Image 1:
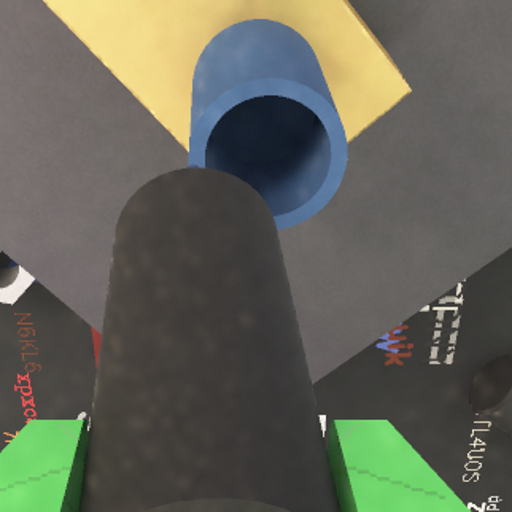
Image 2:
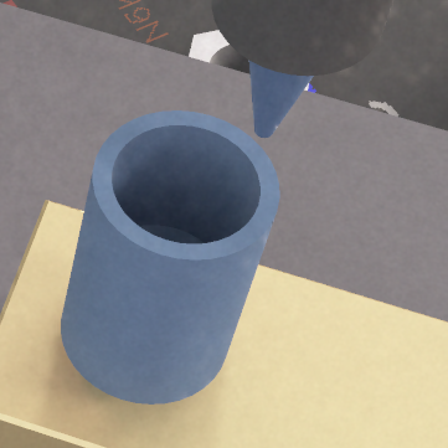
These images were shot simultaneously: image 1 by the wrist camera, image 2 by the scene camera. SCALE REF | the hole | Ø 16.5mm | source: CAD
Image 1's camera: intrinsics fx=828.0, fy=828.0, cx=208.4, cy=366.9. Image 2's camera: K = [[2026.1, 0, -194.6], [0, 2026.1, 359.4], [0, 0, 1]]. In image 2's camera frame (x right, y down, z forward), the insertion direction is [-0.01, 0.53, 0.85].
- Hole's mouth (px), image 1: (267, 158)
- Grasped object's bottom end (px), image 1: (192, 172)
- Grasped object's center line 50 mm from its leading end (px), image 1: (204, 420)
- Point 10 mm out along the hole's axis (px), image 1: (272, 190)
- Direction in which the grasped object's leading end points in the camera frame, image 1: [-0.03, -0.58, 0.81]
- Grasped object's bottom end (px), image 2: (263, 130)
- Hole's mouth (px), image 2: (185, 183)
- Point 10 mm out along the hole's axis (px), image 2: (201, 126)
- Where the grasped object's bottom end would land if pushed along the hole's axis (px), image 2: (257, 150)
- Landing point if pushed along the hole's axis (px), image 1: (193, 161)

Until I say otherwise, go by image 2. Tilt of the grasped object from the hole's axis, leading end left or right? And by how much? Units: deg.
Right, 1°

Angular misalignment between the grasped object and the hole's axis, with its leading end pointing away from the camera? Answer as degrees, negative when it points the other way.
1

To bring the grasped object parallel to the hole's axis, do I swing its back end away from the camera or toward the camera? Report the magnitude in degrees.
Away, 1°

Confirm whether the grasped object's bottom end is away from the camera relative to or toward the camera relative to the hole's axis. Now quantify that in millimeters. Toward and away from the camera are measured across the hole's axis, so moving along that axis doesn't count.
Away, 7.3 mm

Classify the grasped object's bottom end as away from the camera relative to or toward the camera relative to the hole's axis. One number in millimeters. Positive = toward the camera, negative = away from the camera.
-7.3

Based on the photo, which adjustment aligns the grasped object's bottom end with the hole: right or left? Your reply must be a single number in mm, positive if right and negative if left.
-6.5

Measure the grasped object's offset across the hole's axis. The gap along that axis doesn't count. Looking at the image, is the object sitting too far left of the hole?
No
